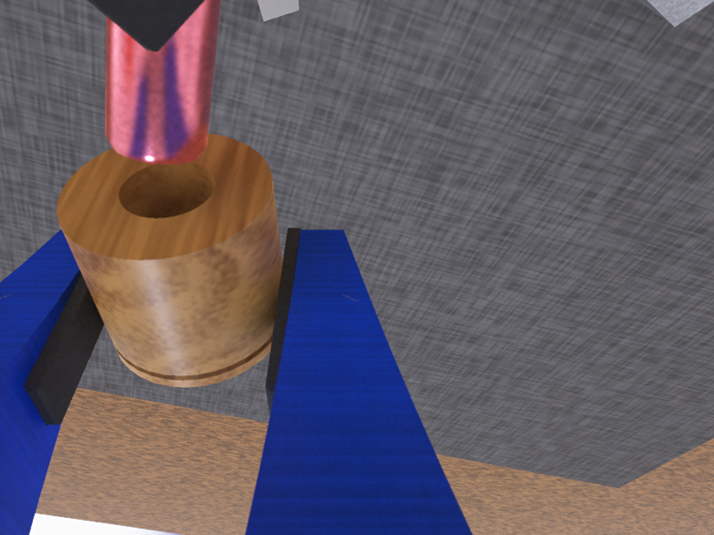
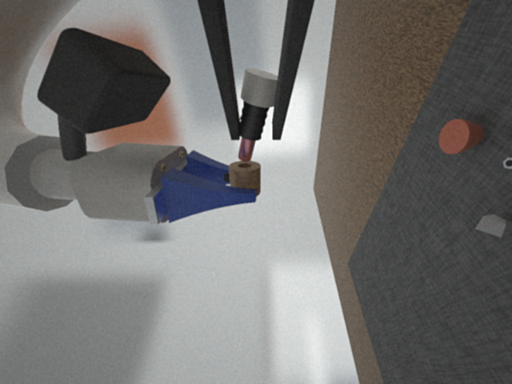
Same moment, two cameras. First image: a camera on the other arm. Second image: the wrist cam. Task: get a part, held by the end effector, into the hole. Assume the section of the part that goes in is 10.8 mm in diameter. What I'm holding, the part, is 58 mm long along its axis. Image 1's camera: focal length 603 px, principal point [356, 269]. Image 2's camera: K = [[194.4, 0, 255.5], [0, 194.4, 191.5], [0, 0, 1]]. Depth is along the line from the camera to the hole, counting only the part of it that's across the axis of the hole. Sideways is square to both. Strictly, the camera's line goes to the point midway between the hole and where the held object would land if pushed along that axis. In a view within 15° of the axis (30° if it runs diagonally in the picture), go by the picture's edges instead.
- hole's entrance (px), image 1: [167, 188]
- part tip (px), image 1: [157, 147]
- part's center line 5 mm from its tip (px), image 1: [159, 103]
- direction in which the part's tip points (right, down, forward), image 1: [-0.21, 0.84, 0.49]
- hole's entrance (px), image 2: [244, 165]
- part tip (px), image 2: [244, 158]
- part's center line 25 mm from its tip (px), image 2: [251, 127]
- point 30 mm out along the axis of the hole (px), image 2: [243, 125]
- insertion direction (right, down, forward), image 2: [0.00, 0.89, 0.46]
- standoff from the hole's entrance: 5.9 mm
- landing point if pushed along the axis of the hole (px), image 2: [244, 165]
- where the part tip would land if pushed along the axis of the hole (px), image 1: [168, 189]
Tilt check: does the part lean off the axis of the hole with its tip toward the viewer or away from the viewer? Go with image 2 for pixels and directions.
away
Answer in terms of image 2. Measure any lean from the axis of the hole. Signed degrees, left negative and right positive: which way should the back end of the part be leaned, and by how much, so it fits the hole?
-13°
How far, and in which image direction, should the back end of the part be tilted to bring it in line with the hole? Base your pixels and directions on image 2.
13° to the left
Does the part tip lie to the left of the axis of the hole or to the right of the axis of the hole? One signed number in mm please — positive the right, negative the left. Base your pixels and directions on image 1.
0.1
